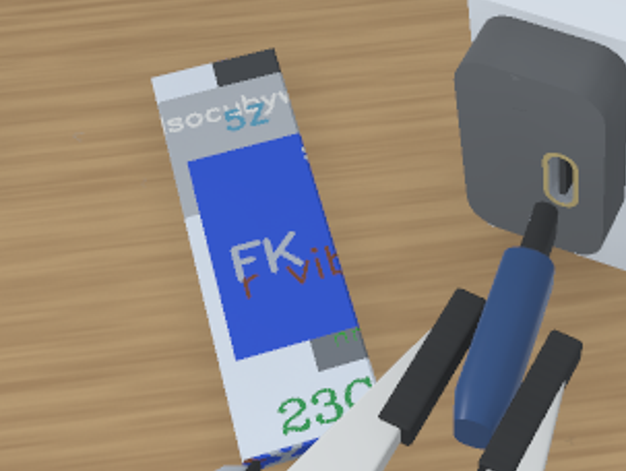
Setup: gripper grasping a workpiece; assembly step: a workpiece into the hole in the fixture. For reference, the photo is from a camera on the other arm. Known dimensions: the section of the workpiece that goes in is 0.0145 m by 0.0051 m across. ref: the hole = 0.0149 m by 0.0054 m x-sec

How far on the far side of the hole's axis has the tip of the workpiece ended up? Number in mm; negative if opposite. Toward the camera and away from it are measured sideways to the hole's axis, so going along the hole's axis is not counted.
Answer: 4
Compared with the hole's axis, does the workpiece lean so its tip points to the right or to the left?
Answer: left
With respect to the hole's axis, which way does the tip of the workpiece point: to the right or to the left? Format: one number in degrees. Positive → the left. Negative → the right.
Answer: 7.2
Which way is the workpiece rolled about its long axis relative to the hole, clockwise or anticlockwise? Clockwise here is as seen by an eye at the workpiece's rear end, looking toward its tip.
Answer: clockwise
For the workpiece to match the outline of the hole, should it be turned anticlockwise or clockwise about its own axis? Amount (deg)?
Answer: anticlockwise, 4.6 deg
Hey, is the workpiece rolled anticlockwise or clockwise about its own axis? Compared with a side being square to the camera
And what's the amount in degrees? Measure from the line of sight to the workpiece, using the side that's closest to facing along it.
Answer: anticlockwise, 7.6 deg
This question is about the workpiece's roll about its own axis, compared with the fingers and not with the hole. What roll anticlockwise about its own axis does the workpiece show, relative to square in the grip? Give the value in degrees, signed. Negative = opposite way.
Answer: -0.2
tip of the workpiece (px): (545, 221)
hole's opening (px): (560, 180)
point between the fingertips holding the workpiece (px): (519, 323)
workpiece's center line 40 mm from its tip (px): (486, 391)
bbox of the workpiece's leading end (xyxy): [532, 200, 558, 240]
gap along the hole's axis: 8 mm
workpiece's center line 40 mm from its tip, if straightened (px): (462, 380)
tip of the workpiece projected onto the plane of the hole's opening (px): (560, 192)
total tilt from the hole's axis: 7.2 deg
